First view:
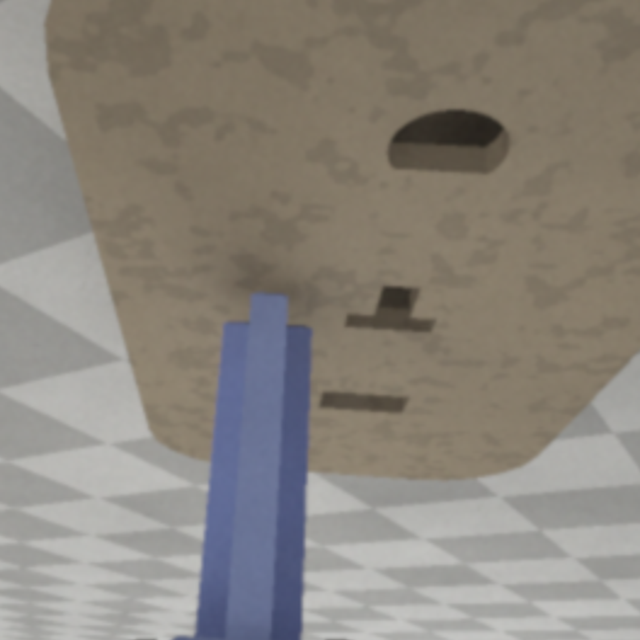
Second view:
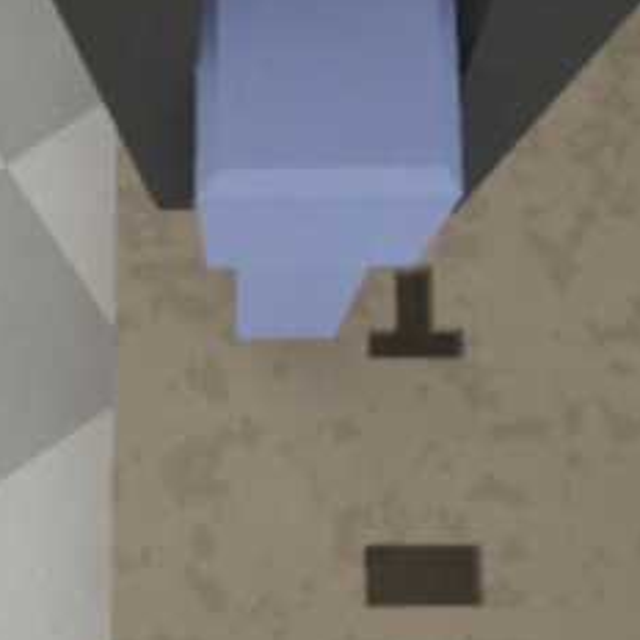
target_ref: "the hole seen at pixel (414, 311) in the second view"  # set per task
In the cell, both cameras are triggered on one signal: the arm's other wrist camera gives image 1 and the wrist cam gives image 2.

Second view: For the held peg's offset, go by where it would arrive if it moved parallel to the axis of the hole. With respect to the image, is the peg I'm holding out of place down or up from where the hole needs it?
up

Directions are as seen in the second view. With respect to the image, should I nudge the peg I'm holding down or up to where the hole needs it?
down

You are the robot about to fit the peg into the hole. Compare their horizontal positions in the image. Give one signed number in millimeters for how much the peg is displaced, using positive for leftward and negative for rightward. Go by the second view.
+13 mm

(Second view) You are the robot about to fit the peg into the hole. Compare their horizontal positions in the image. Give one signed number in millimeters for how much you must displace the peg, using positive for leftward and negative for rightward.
-13 mm
